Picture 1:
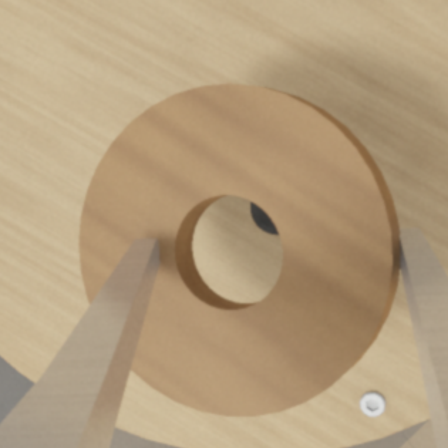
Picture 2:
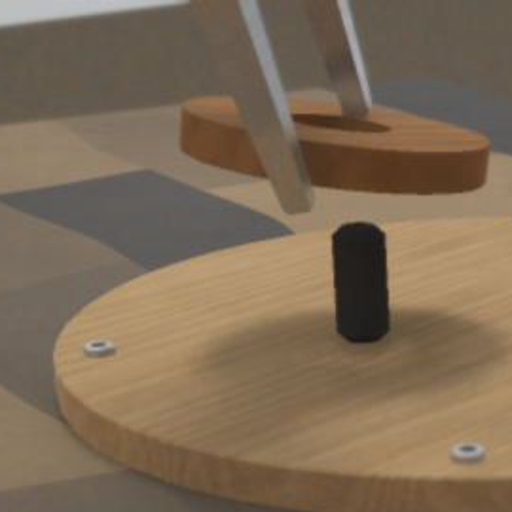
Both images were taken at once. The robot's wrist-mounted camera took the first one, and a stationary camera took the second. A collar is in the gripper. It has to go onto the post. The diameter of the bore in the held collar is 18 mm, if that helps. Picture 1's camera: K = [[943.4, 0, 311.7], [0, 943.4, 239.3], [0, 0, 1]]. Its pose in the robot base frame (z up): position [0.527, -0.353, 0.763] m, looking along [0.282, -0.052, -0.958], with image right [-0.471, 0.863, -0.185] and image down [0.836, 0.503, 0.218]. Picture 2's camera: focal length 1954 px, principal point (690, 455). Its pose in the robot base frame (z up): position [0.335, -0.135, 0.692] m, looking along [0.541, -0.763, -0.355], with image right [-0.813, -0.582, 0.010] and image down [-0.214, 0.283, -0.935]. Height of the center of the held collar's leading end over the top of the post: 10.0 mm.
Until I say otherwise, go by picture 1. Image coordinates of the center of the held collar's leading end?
(243, 248)
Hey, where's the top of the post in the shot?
(274, 210)
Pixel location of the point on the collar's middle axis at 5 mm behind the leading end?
(232, 251)
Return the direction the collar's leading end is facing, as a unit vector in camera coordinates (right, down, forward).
[0.28, -0.09, 0.96]
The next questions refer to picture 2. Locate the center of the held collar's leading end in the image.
(334, 164)
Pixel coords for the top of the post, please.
(358, 226)
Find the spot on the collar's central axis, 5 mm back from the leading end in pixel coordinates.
(337, 135)
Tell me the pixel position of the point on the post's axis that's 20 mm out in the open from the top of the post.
(352, 110)
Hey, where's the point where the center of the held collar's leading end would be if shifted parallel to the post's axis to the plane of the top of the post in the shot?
(337, 221)
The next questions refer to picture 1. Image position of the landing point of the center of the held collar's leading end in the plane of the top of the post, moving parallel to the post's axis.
(258, 235)
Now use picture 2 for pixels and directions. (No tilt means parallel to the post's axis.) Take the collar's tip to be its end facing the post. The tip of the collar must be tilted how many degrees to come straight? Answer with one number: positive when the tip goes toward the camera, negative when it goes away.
-3°
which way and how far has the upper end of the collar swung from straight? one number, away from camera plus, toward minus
+3°
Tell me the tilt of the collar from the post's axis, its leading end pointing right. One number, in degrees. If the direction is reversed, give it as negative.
-8
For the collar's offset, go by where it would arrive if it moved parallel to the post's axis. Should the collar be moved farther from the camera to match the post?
No
